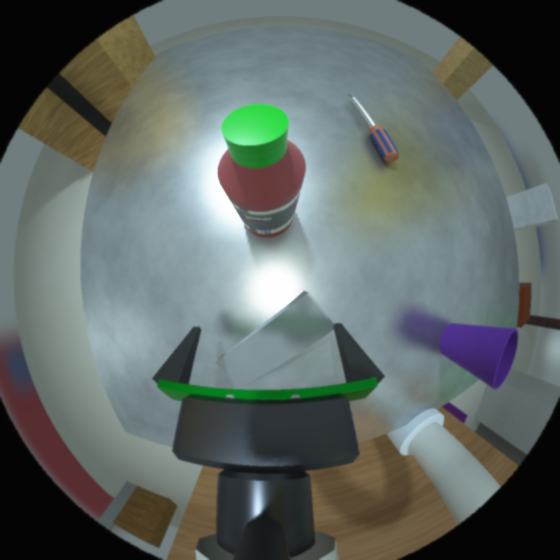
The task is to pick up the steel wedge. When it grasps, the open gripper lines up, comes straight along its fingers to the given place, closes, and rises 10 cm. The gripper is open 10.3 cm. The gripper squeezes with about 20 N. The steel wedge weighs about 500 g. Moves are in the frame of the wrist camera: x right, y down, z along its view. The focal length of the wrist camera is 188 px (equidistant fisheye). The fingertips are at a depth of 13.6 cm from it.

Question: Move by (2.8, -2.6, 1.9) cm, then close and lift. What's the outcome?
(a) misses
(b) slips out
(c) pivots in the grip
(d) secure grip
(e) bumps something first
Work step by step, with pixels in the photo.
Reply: Open fingertips: (238, 294) and (357, 289)
Their height above the table: 1.7 cm
Way in: clear.
The fingers overlap it by 1.3 cm from their tips.
They meet a corner or a slope.
That's too steep for friction to hold.
Answer: b
